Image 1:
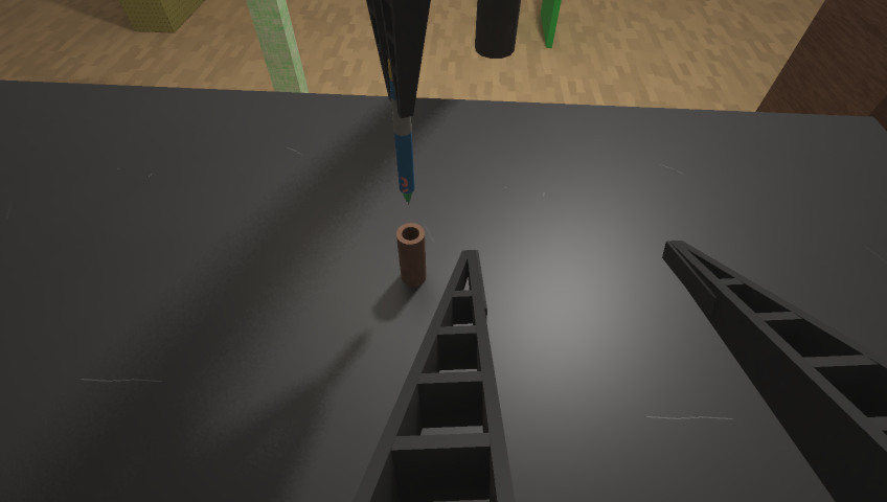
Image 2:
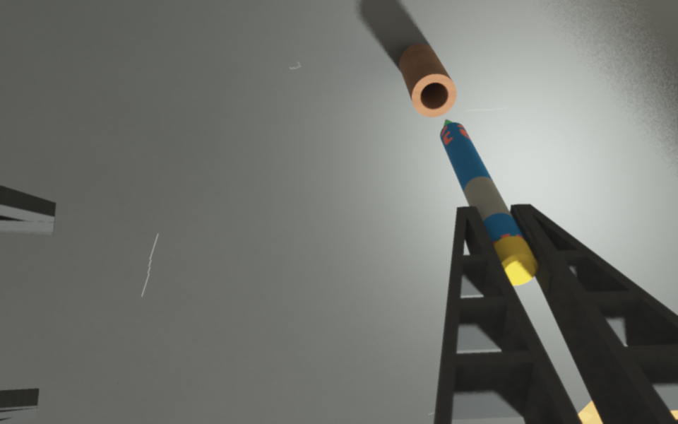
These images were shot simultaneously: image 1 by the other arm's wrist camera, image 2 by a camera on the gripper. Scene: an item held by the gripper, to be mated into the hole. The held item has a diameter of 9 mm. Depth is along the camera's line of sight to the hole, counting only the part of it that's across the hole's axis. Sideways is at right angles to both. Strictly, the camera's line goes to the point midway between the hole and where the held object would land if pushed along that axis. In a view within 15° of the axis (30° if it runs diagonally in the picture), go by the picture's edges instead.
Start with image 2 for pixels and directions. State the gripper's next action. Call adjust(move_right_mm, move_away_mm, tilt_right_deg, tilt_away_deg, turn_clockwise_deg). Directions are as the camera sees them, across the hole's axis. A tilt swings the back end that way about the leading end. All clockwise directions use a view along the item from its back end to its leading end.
adjust(-0.1, -0.1, 0, 0, 0)
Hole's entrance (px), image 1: (410, 233)
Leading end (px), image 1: (408, 204)
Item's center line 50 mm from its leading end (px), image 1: (403, 135)
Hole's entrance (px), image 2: (434, 96)
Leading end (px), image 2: (446, 120)
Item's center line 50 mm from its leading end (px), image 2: (477, 185)
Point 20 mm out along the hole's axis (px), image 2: (442, 113)
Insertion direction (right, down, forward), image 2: [-0.01, -0.52, 0.85]
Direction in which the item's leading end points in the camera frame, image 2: [-0.01, -0.52, 0.85]
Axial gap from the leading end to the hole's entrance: 26.5 mm
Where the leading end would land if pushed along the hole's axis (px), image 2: (434, 96)
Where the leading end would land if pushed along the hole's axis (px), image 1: (410, 233)
